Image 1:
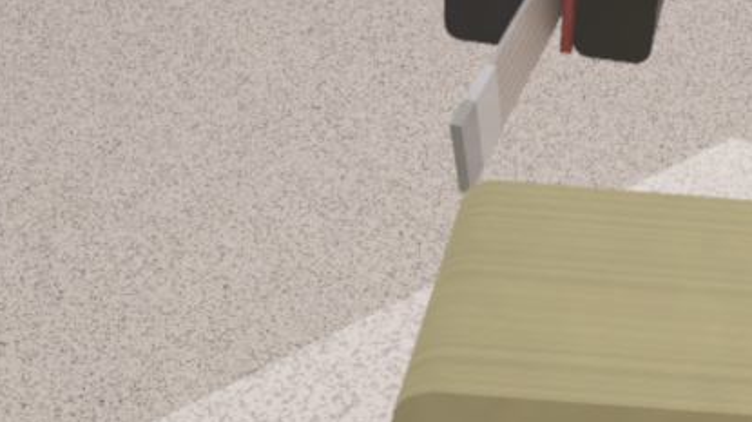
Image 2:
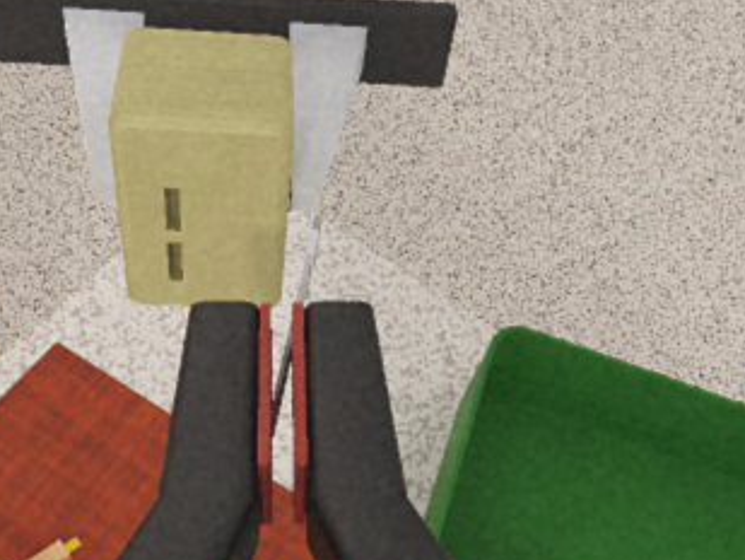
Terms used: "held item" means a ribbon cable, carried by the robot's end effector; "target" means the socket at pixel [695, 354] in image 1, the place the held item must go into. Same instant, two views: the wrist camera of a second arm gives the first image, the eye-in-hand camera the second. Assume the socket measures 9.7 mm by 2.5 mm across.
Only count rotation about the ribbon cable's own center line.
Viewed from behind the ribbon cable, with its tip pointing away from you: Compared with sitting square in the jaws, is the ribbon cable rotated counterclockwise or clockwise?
clockwise
